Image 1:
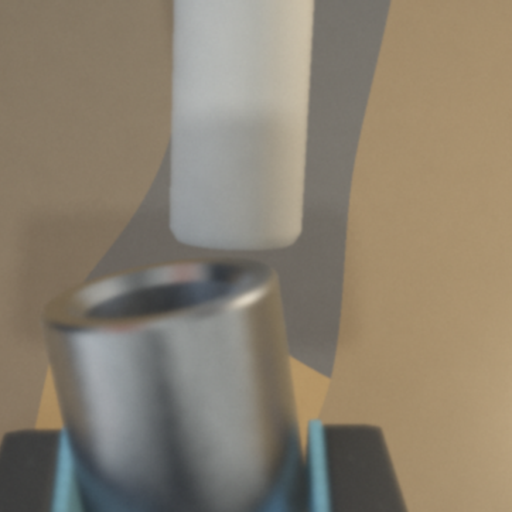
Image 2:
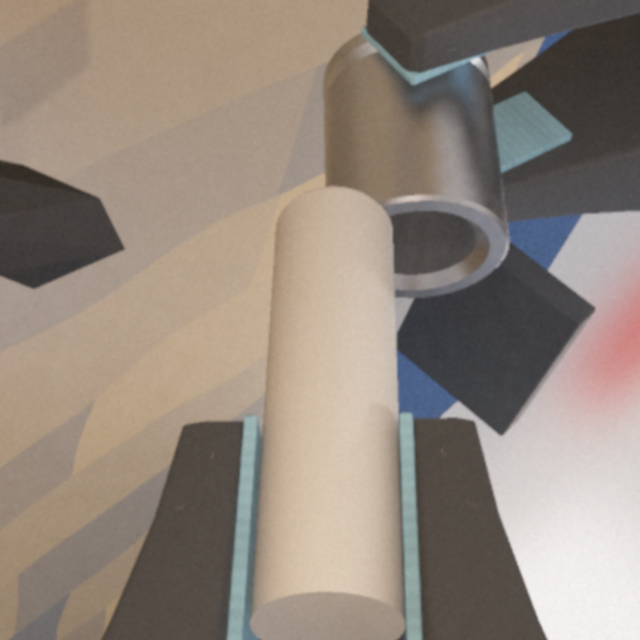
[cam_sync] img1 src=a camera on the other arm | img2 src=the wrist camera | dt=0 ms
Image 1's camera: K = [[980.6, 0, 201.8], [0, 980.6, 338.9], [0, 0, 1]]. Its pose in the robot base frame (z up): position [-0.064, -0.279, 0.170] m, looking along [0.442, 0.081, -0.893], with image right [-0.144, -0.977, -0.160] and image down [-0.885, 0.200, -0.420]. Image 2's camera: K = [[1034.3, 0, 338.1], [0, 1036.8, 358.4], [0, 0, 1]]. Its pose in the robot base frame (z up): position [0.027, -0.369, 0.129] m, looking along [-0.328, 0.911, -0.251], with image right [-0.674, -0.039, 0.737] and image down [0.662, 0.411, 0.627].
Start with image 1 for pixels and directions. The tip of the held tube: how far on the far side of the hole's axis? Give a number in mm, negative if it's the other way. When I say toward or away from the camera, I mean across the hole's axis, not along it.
+9.1
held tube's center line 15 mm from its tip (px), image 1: x=241, y=70
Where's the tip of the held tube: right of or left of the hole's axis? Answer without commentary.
right
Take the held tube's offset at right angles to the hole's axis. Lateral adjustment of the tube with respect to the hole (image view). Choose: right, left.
Left
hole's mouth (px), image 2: x=417, y=252
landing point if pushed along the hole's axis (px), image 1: x=236, y=251
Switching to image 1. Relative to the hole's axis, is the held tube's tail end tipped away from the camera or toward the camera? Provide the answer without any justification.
away
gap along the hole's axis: 1.2 mm
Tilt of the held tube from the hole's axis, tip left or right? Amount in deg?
left, 11 degrees
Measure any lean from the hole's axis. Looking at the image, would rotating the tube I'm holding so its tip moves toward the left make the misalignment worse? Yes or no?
Yes
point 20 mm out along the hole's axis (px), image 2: x=429, y=418
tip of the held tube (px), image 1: x=235, y=239
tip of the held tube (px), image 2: x=334, y=225
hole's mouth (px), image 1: x=157, y=289
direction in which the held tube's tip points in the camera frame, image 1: [-0.03, 0.96, 0.27]
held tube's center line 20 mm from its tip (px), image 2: x=331, y=380
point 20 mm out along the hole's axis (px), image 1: x=113, y=43
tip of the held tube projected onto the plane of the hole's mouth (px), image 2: x=333, y=216
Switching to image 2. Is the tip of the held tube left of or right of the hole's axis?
left
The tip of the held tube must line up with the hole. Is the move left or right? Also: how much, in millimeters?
right, 8.8 mm
